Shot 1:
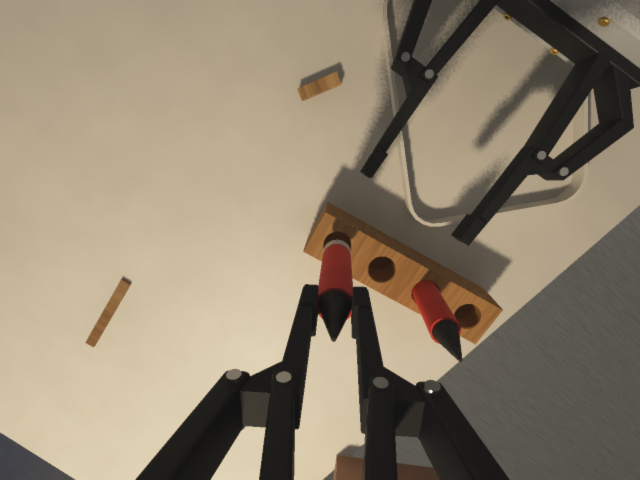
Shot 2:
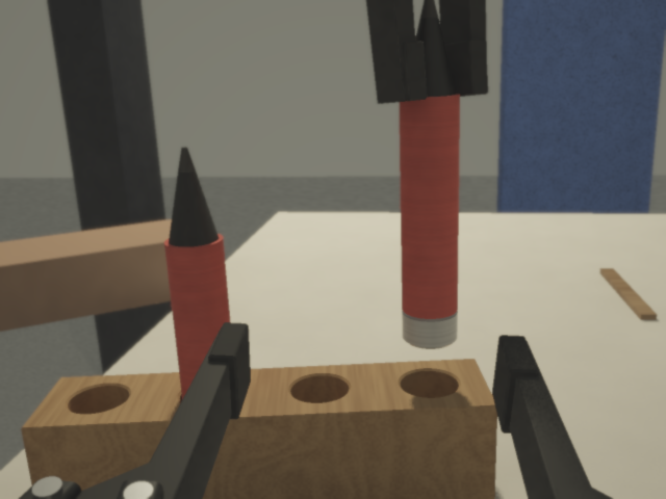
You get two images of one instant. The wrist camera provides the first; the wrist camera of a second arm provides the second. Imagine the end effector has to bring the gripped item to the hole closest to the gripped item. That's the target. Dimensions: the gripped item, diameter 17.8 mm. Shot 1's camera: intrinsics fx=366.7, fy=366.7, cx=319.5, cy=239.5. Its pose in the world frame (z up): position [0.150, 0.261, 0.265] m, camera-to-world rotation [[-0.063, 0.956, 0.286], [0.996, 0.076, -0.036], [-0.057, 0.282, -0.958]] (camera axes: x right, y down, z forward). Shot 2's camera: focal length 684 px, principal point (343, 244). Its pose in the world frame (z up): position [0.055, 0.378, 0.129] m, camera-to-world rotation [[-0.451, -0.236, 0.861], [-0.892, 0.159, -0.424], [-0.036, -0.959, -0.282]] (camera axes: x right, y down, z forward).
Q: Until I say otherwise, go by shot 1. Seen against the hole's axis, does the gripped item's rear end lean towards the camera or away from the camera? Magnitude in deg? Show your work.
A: If it were straight, the gripped item would be seen about 18° from end-on
It's seen about 18° from end-on
Its rear end leans 18 - 18 = 0°
Final answer: 0 degrees
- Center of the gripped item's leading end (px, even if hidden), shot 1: (336, 252)
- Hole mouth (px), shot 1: (337, 245)
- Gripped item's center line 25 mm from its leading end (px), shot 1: (336, 265)
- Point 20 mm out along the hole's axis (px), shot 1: (337, 254)
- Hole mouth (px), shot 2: (429, 382)
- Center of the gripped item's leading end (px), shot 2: (429, 338)
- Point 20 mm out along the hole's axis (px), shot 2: (429, 326)
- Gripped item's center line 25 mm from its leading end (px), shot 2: (429, 265)
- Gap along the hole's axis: 15.6 mm
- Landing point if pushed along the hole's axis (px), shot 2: (429, 382)
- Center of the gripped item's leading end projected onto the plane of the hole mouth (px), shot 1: (337, 245)
